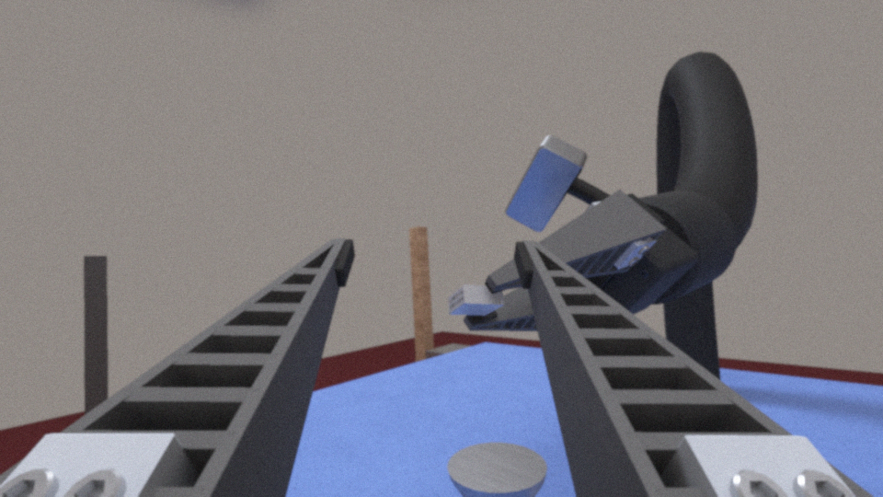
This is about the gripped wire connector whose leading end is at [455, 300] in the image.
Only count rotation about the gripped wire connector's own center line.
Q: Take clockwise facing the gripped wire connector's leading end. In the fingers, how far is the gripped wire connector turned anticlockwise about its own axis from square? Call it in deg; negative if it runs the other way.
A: -21.9
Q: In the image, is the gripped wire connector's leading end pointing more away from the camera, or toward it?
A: toward
